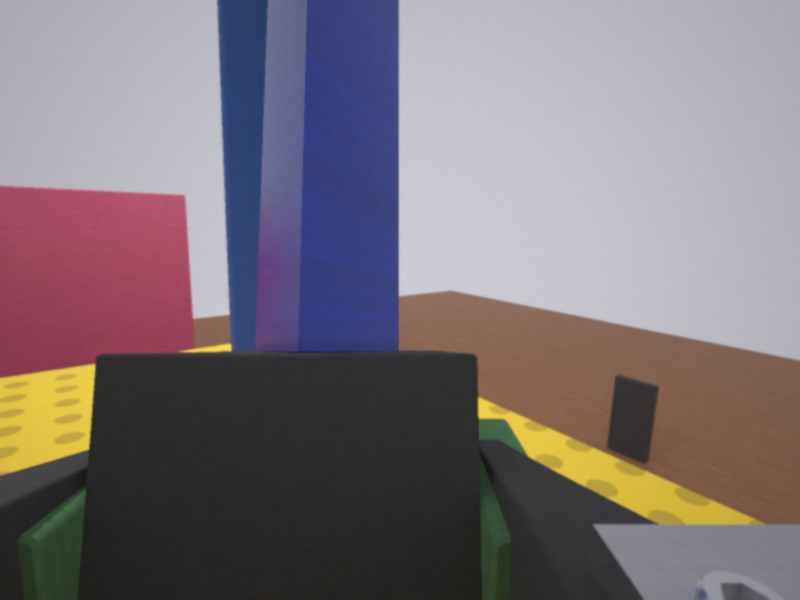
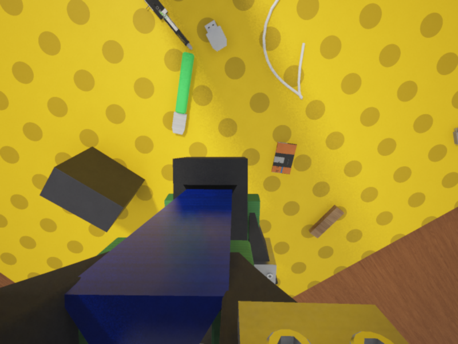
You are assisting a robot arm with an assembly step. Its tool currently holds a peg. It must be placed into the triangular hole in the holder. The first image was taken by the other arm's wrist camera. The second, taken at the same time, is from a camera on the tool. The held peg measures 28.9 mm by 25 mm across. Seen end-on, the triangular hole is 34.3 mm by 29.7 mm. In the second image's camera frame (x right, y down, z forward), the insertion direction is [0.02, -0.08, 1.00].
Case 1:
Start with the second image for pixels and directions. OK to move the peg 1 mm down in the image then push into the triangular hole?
Not yet. That move goes the wrong way. Shift the peg 1 mm up in the image. Then push it straight in.
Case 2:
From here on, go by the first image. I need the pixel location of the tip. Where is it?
[319, 350]
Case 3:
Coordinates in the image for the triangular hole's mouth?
[323, 351]
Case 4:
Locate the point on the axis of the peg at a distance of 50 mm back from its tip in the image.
[324, 92]
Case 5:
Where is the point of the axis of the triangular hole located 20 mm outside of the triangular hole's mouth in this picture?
[325, 245]
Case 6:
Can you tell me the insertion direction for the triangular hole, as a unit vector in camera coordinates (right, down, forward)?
[0.00, 0.99, -0.11]
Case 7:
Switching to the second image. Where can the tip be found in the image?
[209, 202]
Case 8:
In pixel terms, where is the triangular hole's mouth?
[210, 200]
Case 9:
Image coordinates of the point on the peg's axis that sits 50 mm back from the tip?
[198, 225]
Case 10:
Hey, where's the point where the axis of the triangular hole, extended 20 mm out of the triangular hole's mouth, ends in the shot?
[207, 207]
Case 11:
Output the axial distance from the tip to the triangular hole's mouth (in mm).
0 mm
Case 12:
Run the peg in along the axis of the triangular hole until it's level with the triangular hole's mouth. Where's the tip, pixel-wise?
[209, 202]
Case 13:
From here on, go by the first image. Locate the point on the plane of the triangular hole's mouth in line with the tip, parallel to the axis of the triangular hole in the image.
[319, 351]
